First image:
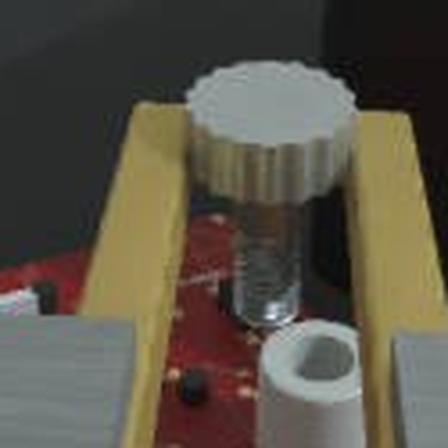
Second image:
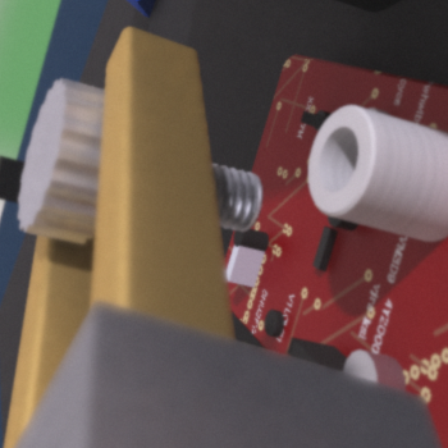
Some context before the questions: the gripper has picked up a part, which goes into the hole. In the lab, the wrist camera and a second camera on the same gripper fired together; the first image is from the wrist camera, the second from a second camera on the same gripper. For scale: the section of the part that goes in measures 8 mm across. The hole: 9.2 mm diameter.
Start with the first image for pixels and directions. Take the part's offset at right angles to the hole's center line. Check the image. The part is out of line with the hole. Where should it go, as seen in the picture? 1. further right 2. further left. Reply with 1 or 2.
1

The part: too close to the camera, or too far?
Too close

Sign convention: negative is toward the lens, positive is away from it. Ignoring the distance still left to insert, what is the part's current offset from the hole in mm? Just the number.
-5.4

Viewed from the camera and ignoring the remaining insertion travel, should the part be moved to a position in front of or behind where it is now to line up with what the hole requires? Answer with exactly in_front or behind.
behind
